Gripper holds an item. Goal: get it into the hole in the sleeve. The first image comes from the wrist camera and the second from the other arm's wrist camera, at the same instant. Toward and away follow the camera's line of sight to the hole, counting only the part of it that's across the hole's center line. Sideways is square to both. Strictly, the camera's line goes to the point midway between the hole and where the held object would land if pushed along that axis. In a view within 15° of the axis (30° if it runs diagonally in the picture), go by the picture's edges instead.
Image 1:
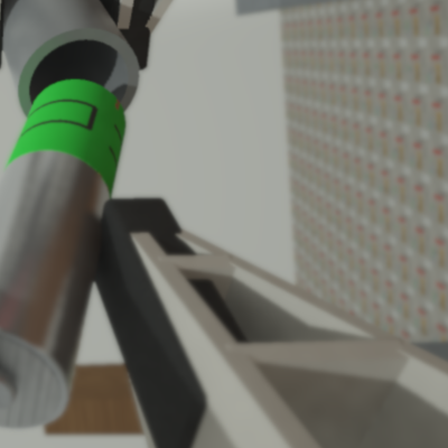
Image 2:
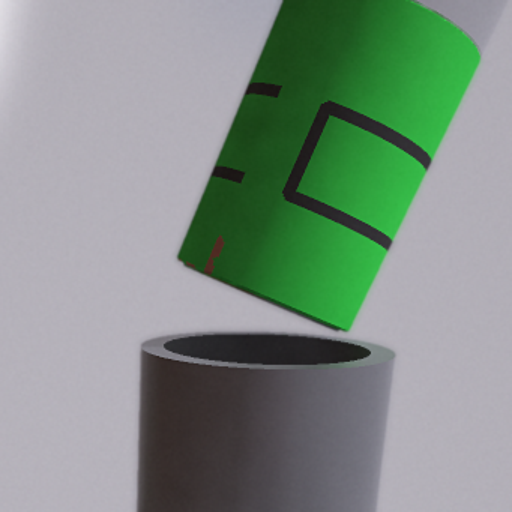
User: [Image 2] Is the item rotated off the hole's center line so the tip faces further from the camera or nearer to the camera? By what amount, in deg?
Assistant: 5.0° nearer
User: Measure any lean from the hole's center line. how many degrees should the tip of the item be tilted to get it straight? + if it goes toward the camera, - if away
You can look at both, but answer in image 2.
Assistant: -5.0°
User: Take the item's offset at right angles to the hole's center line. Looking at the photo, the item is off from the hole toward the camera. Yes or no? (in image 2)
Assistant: No
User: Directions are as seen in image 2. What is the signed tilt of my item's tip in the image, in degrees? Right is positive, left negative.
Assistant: -20.9°
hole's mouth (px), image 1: (78, 86)
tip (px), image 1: (77, 121)
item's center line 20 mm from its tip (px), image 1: (52, 198)
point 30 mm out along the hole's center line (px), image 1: (136, 208)
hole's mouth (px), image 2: (265, 347)
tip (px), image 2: (260, 298)
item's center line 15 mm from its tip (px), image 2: (350, 97)
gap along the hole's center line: 3.0 mm
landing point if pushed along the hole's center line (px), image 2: (257, 339)
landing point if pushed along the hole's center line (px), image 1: (73, 111)
